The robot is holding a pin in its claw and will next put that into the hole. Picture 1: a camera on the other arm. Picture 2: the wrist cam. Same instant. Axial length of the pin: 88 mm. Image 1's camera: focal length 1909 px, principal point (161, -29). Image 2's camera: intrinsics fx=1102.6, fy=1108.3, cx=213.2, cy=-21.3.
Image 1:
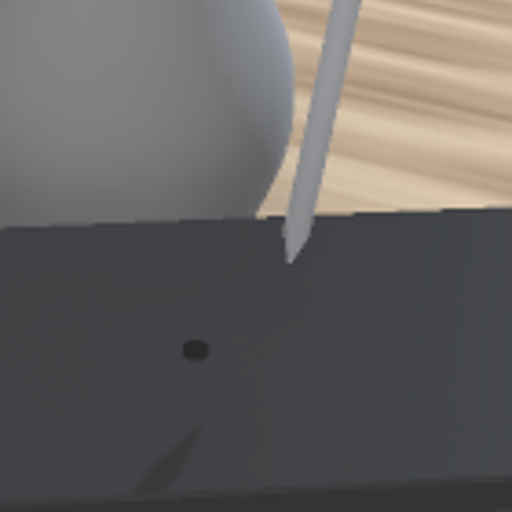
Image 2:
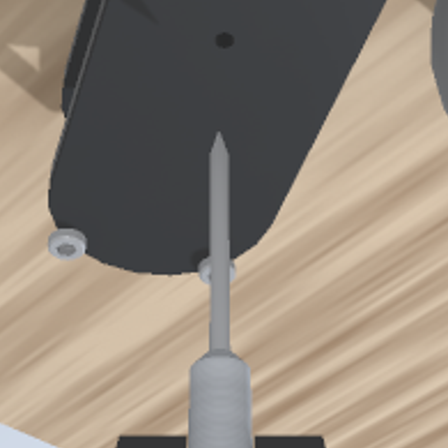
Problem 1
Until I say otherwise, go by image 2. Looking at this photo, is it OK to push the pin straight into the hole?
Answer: Not yet. Swing the pin's rear end 7.8° to the near side, pivoting on its tip. Shift the pin 1.0 mm right and 8.8 mm to the near side. Then push it straight in.
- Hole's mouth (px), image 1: (196, 350)
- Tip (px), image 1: (289, 262)
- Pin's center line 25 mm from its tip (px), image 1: (338, 37)
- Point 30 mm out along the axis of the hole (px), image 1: (200, 94)
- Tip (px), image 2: (219, 132)
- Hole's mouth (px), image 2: (224, 40)
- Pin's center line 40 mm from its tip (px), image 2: (220, 429)
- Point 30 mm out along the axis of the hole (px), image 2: (229, 213)
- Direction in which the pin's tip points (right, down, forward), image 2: [0.00, -0.72, 0.69]
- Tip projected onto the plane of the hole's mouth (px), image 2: (218, 87)
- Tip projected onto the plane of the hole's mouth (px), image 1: (285, 333)
